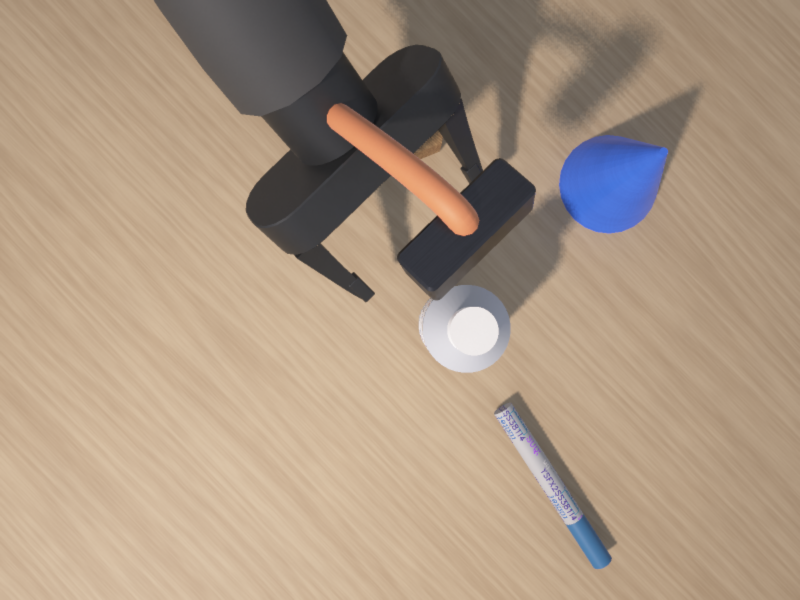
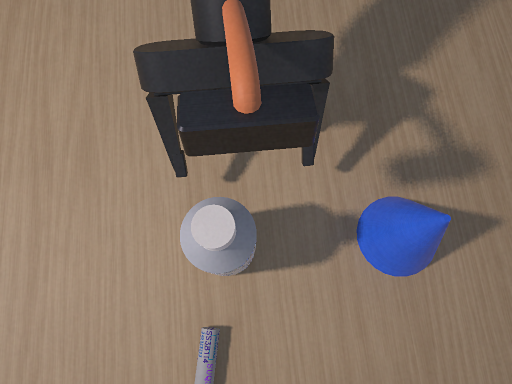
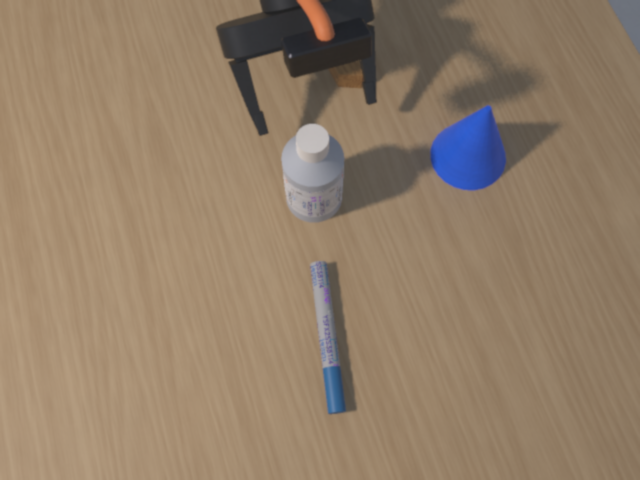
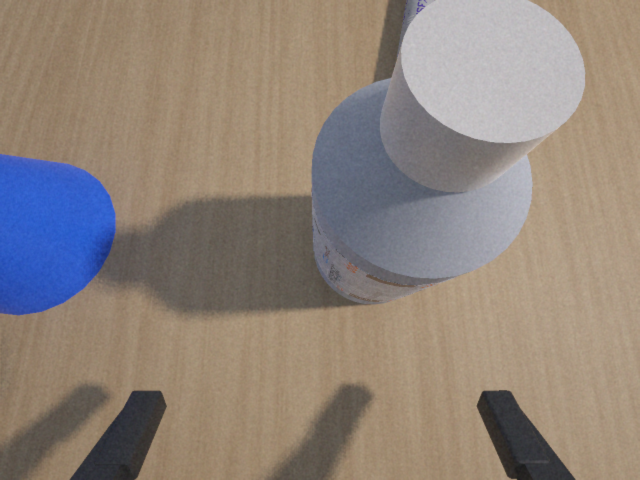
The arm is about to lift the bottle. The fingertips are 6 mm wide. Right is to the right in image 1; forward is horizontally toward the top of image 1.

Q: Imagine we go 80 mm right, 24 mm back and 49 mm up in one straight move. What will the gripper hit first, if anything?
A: The bottle
